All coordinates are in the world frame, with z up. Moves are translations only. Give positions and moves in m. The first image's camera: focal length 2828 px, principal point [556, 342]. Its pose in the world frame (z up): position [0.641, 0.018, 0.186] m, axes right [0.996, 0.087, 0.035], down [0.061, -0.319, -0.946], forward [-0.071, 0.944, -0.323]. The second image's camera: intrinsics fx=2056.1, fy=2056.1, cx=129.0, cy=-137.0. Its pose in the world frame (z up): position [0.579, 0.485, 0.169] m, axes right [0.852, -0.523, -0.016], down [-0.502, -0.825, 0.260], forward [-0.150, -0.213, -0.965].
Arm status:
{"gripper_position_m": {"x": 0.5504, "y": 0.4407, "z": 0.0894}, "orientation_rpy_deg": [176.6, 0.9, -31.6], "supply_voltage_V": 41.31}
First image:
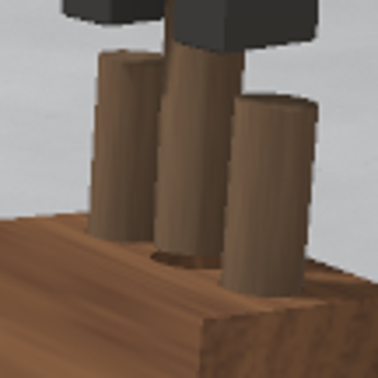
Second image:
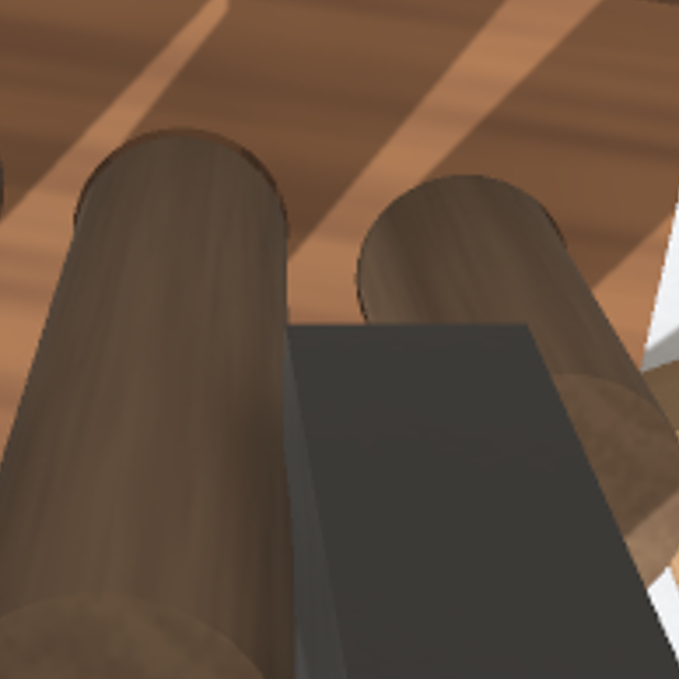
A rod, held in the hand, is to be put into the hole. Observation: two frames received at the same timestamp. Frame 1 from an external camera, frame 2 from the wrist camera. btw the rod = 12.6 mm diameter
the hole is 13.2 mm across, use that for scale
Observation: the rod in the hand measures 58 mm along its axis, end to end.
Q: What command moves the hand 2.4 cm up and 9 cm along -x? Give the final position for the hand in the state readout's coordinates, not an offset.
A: {"x": 0.4604, "y": 0.4407, "z": 0.1134}
